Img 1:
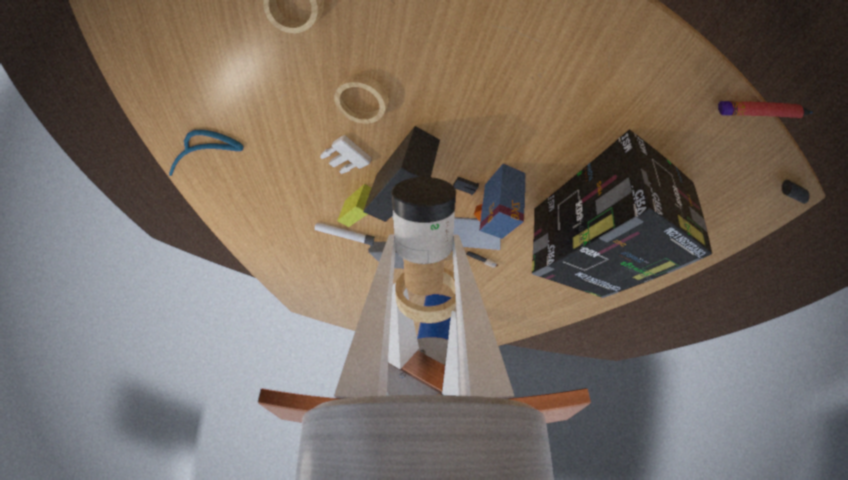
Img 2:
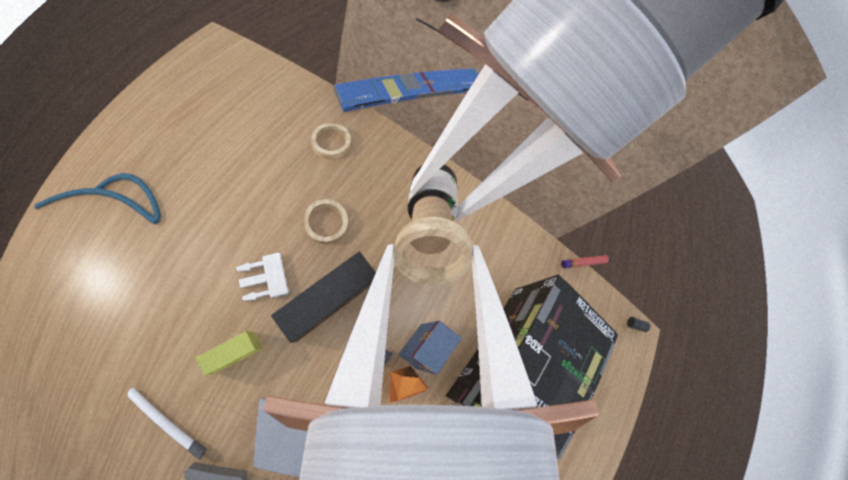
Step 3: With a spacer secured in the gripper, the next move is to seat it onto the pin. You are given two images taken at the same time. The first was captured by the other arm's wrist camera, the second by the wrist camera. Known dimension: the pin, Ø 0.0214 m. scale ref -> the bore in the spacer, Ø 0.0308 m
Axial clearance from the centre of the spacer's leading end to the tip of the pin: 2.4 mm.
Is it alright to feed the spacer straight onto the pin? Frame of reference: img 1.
Yes. It's lined up and straight, so push it straight on.
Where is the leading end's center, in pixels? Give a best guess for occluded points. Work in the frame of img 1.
[428, 286]
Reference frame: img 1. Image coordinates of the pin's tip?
[424, 283]
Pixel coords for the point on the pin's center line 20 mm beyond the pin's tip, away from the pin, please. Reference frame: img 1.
[424, 307]
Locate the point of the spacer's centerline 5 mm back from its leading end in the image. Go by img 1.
[428, 292]
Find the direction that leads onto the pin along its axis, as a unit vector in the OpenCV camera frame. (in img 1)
[0.00, -0.81, -0.59]
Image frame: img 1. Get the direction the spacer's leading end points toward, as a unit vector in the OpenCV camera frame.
[0.00, -0.81, -0.58]
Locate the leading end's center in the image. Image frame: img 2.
[433, 246]
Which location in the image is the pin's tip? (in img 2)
[429, 241]
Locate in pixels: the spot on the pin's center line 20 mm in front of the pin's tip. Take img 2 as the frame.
[427, 269]
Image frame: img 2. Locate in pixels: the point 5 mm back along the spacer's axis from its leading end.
[433, 253]
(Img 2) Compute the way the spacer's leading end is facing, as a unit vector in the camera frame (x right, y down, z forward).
[0.07, -0.67, 0.74]
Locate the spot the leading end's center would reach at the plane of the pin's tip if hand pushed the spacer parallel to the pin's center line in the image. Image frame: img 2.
[433, 243]
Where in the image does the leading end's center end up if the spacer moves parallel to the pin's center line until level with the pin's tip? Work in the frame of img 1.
[428, 283]
